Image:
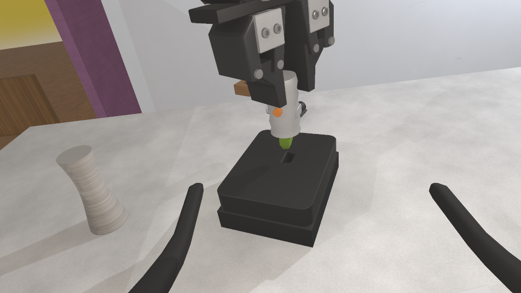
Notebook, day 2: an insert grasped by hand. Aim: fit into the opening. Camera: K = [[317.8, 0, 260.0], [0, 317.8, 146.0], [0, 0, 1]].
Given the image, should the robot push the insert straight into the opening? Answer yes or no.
Yes. It's lined up and straight, so guide it straight in.
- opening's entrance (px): x=288, y=157
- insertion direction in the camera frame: [0.13, 0.84, 0.53]
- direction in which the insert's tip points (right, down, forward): [0.13, 0.84, 0.53]
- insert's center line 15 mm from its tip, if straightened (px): x=285, y=126
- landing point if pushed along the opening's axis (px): x=288, y=157
